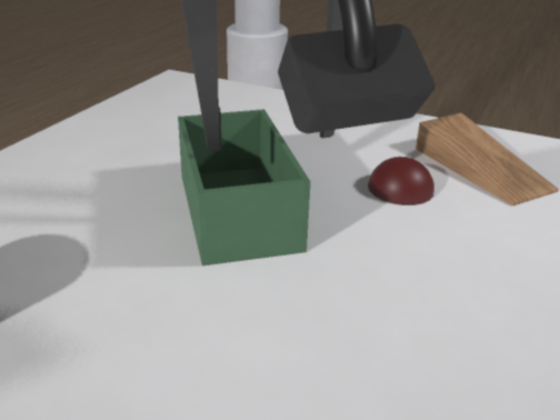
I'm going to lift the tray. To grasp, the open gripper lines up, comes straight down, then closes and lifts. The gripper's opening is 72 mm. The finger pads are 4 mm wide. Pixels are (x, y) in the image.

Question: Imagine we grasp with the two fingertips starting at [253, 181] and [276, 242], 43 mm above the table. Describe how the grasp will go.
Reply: It's held firmly, and lifts cleanly.
